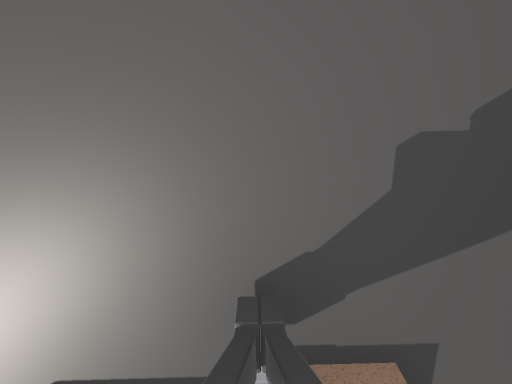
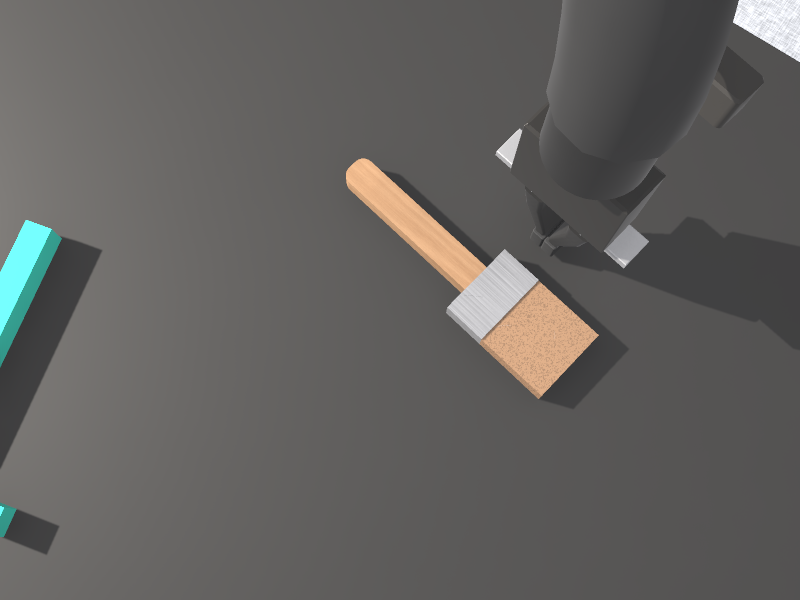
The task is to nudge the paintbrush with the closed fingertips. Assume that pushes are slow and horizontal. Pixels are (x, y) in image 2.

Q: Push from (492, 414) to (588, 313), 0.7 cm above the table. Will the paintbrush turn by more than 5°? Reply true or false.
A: true
